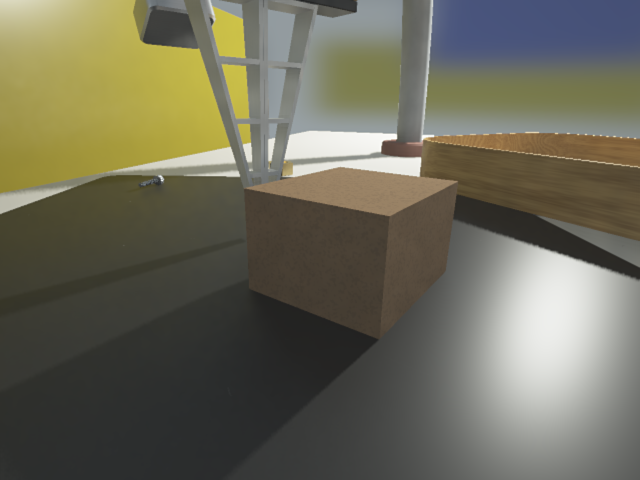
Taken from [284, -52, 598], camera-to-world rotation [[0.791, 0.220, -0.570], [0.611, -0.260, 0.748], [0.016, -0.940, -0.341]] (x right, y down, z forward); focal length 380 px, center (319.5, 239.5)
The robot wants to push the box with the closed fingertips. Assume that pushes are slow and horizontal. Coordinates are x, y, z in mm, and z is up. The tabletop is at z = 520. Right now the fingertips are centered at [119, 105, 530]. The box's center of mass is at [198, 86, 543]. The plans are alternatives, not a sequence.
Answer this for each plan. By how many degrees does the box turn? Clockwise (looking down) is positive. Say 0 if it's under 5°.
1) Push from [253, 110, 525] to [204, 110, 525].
-19
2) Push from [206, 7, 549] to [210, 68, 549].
-11
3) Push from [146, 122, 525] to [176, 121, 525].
13
